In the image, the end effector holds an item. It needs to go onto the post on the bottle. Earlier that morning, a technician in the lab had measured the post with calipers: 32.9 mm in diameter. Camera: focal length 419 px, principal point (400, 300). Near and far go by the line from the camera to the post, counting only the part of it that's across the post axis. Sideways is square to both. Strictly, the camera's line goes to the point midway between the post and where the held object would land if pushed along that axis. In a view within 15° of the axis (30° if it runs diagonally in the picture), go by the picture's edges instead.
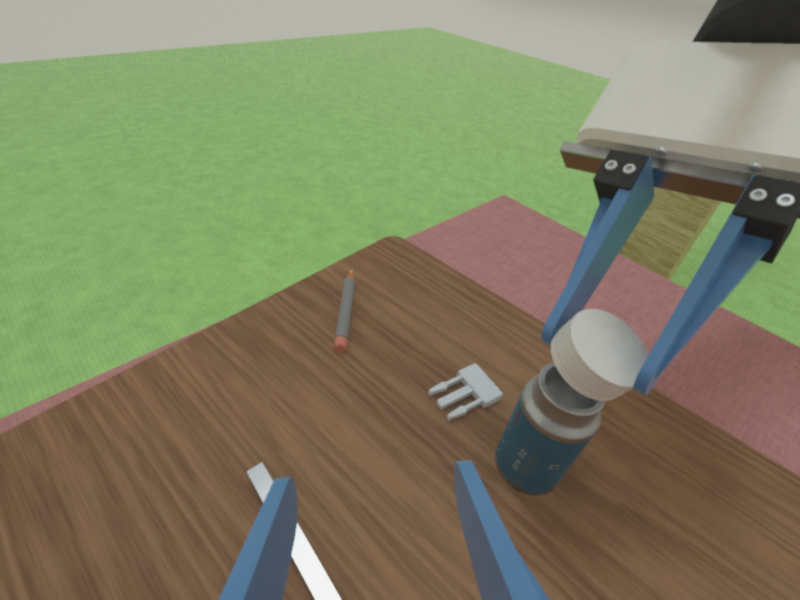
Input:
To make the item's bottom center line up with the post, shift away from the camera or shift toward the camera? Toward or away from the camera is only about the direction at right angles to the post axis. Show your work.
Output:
Bottom at (587, 361), post at (572, 386)
Gap along the axis ≈ 25.0 mm
Pushed straight on, it lands at (568, 394)
Its miss has a component of 9.1 px toward the camera
Scale that way ≈ 1.47 px/mm
Offset = 9.1 / 1.47 = 6.2 mm
So: away
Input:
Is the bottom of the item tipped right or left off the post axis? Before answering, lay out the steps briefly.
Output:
Bottom at (587, 361)
10 mm back along its center line: (602, 351)
If it were straight, that would be at (596, 347)
The difference has a component of 7.1 px right
At about 2.56 px/mm, that's 7.1 / 2.56 = 2.8 mm
Its tail end leans asin(2.8 / 10) = 16° that way, so its bottom points left
So: left
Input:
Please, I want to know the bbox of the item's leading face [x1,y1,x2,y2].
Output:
[550, 326, 624, 401]
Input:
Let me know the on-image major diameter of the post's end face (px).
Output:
69 px
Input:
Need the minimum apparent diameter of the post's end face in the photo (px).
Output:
45 px
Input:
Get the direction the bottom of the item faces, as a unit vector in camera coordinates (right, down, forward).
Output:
[-0.27, 0.57, 0.78]
